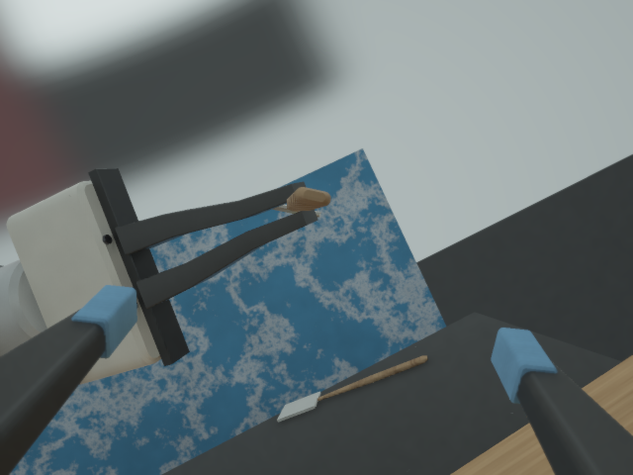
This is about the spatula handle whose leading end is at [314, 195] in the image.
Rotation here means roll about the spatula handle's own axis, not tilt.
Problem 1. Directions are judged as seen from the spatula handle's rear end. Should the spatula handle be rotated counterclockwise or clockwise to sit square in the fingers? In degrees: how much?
clockwise, 32°
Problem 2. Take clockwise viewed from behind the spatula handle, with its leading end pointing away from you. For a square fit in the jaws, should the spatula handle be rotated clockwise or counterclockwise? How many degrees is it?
clockwise, 32°
